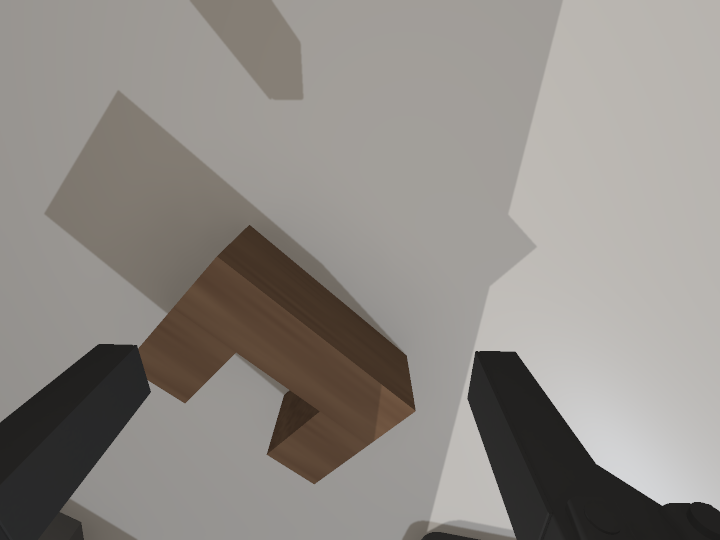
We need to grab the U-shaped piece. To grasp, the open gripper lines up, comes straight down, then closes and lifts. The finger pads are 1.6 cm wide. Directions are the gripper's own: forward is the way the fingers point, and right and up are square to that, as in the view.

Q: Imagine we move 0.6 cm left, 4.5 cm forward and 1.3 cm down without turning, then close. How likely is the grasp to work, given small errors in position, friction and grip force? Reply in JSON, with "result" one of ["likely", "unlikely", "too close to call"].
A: {"result": "unlikely"}

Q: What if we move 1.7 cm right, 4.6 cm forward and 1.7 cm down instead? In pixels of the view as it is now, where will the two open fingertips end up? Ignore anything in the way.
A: (261, 328) and (476, 332)

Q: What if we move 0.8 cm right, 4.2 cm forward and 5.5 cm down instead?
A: (248, 405) and (446, 409)

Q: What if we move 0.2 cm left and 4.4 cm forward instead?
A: (207, 291) and (434, 294)

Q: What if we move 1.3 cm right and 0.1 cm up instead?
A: (191, 366) and (520, 372)

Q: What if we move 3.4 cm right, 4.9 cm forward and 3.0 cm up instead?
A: (298, 212) and (543, 215)
